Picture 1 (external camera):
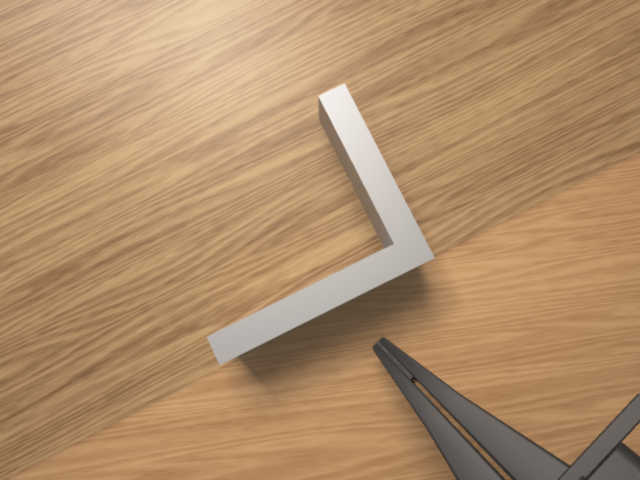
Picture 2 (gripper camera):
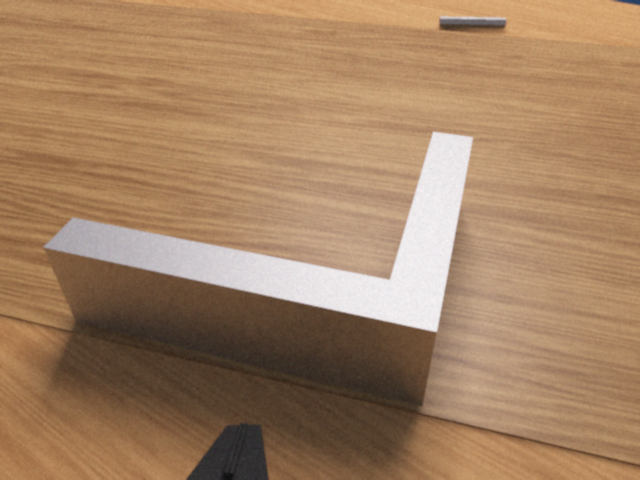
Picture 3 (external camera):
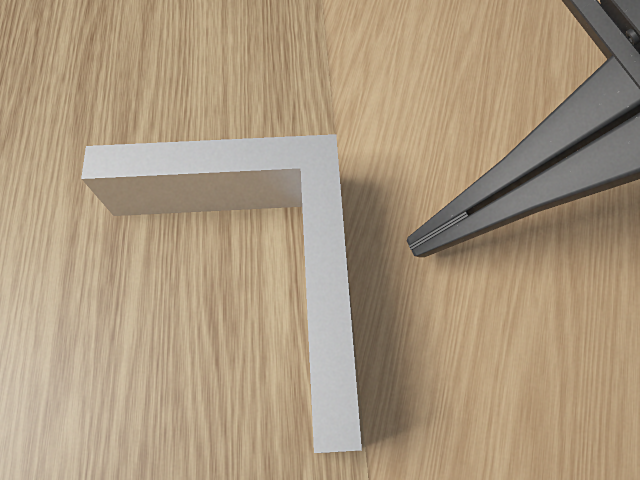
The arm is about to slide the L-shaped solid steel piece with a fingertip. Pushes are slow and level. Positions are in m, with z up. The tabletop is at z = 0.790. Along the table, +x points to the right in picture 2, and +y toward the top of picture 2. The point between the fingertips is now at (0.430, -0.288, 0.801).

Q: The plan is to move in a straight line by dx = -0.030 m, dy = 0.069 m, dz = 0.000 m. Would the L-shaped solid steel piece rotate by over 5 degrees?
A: Yes.

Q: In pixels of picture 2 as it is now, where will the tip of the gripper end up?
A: (177, 251)

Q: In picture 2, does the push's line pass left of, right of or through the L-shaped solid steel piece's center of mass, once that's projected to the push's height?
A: Left of it

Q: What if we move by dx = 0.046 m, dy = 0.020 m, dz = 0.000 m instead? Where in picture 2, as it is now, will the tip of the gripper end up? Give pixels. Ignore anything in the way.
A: (419, 369)

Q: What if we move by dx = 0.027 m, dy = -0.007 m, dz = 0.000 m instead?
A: (355, 465)

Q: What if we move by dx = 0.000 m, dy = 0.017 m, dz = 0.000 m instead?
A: (251, 381)

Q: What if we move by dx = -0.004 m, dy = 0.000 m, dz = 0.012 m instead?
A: (224, 411)
